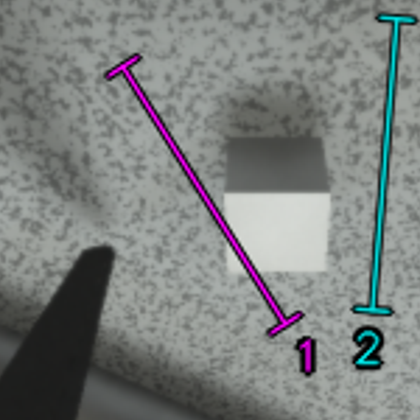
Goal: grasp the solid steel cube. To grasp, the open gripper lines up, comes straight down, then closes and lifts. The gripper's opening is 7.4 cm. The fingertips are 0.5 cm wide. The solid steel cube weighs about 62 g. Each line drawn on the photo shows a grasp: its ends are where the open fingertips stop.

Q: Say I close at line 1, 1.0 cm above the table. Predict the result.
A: A finger catches its edge, and pushes it aside.
